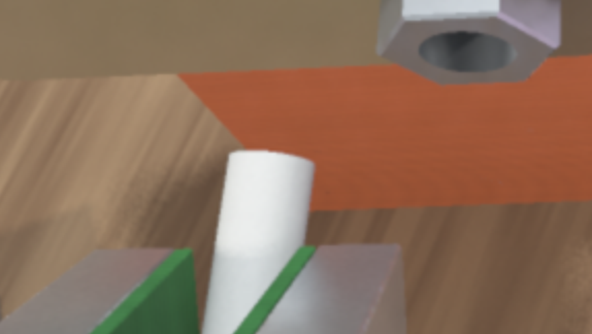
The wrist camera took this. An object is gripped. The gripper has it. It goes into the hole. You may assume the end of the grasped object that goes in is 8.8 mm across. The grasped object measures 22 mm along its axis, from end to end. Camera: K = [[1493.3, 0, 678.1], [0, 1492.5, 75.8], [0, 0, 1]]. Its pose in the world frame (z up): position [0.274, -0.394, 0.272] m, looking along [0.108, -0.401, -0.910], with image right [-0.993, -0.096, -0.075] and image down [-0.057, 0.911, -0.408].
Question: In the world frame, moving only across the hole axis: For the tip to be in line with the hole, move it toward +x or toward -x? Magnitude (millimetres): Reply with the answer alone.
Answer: 22.3 mm -x
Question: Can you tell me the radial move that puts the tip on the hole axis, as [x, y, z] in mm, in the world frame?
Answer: [-22.3, -2.4, 9.4]
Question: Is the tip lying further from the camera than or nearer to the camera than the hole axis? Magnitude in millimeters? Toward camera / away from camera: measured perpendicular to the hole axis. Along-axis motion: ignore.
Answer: 15.4 mm further
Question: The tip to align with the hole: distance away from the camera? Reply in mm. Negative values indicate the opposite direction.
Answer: -15.4
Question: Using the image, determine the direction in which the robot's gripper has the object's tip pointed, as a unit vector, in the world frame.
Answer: [0.02, -0.99, 0.14]
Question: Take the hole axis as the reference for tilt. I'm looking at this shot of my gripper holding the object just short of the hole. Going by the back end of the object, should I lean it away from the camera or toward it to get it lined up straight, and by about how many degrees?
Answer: Toward the camera, 9.3°
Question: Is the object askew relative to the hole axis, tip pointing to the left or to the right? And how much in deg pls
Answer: 2.8 degrees right
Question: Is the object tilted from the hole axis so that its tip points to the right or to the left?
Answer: Right
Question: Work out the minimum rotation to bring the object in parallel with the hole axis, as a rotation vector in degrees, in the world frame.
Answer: [8, 1, 5]
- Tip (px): [272, 160]
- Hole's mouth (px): [467, 52]
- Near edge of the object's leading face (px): [270, 152]
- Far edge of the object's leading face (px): [274, 168]
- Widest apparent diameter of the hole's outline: 98 px
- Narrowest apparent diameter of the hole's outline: 41 px
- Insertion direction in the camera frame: [-0.01, -0.91, 0.41]
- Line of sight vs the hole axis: 65.0 degrees
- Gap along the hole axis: 7.1 mm
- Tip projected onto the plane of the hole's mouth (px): [279, 98]
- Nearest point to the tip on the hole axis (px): [464, 118]
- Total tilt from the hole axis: 9.7 degrees
